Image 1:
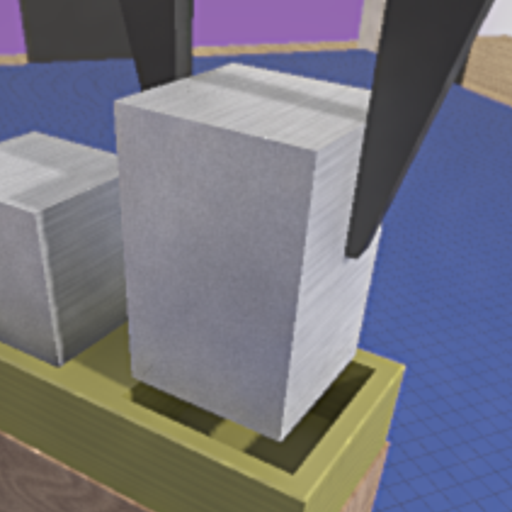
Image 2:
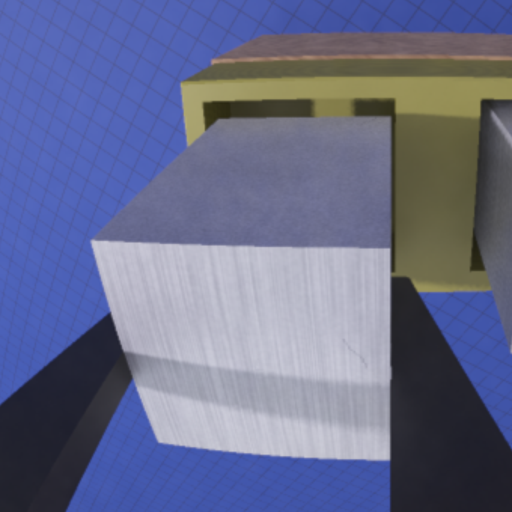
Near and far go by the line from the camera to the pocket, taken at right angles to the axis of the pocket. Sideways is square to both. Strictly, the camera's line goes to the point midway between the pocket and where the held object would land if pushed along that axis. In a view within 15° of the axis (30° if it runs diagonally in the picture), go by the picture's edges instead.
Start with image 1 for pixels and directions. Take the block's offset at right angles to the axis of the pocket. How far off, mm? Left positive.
2.3 mm
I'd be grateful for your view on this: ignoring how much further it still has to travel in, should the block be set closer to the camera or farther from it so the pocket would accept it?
closer
